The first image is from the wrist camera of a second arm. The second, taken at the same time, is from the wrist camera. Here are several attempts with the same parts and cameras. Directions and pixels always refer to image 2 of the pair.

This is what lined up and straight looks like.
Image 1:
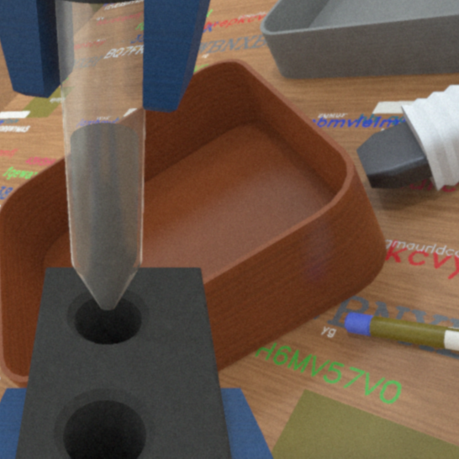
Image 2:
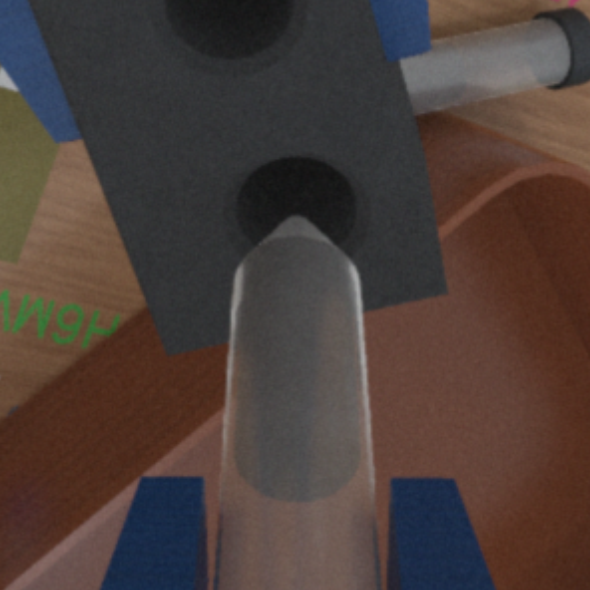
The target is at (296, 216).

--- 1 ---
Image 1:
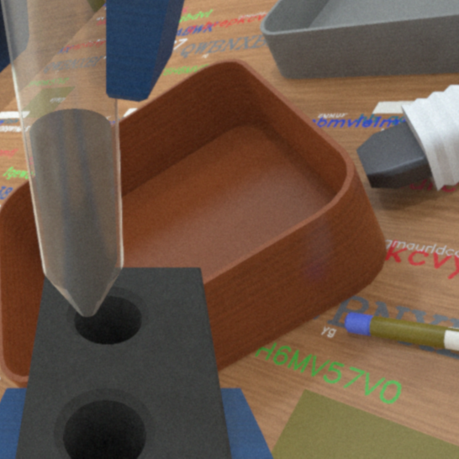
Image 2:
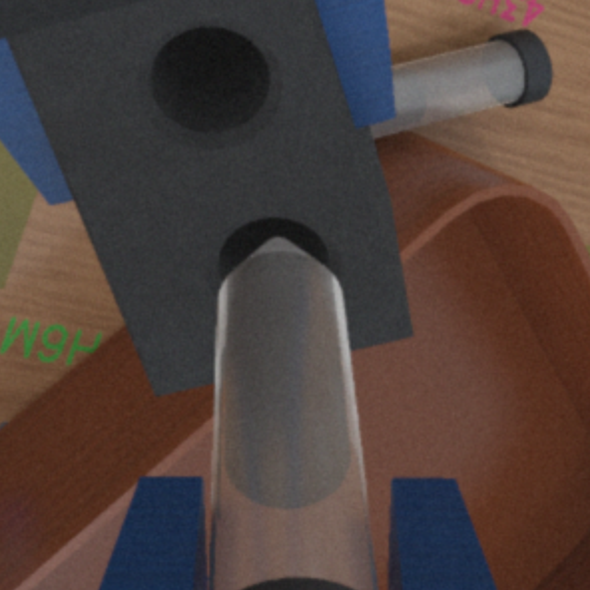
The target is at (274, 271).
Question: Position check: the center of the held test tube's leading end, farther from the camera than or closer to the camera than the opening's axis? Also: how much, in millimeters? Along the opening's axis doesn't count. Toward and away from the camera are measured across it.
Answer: closer, 12.9 mm

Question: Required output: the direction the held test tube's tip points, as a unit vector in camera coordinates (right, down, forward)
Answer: [0.00, -0.39, 0.92]

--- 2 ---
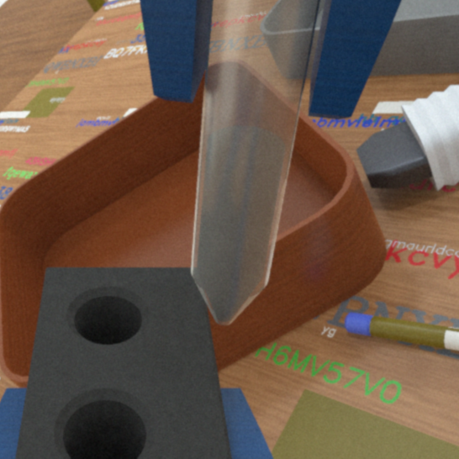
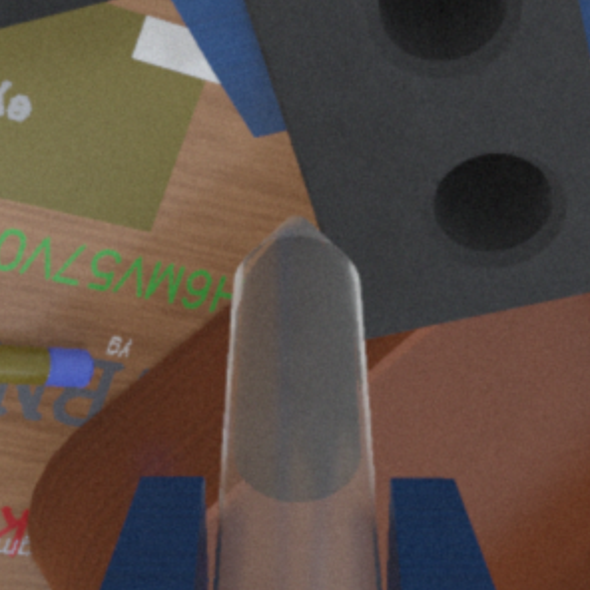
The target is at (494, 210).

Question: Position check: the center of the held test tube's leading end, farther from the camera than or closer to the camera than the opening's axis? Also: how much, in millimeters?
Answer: closer, 6.0 mm

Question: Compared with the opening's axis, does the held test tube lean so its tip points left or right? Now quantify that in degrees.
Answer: 0°

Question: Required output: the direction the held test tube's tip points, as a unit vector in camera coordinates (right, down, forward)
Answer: [0.03, -0.45, 0.89]
